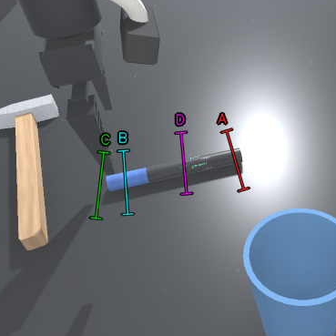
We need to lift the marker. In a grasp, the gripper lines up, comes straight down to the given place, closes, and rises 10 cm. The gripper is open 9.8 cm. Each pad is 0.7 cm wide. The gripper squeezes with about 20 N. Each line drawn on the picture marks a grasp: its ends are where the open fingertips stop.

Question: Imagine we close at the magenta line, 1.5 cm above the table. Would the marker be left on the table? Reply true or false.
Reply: true
